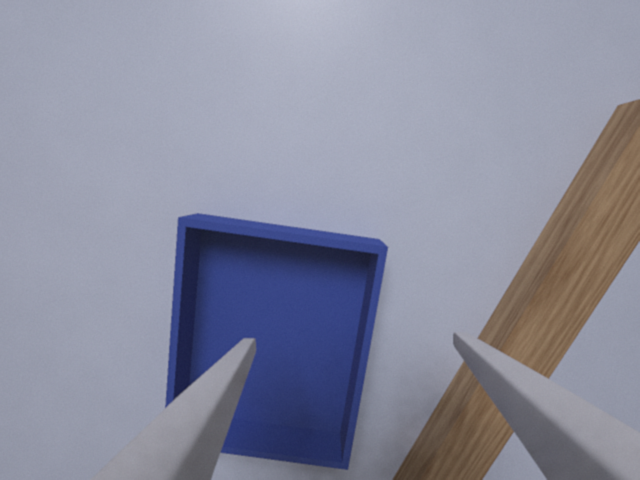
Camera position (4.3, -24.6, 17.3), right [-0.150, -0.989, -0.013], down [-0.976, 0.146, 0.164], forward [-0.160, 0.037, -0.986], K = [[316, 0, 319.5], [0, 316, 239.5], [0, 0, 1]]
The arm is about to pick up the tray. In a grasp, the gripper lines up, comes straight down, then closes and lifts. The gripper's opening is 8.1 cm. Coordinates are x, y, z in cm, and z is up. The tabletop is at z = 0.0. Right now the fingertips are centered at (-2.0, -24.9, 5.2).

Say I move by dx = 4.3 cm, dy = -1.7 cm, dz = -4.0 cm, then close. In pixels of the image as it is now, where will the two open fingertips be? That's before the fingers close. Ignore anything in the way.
(289, 223) and (448, 217)

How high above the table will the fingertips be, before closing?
1.2 cm

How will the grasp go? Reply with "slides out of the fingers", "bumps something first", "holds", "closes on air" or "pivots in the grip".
bumps something first

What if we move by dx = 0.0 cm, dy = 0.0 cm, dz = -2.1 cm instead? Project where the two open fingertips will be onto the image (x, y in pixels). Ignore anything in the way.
(265, 323) and (435, 317)

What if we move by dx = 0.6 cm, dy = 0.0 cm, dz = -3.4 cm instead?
(267, 301) and (425, 296)

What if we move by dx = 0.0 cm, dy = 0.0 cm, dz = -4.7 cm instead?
(273, 302) and (418, 298)

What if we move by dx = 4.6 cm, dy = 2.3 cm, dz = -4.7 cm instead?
(216, 228) and (367, 222)

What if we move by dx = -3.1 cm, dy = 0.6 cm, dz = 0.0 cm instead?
(254, 413) and (444, 408)
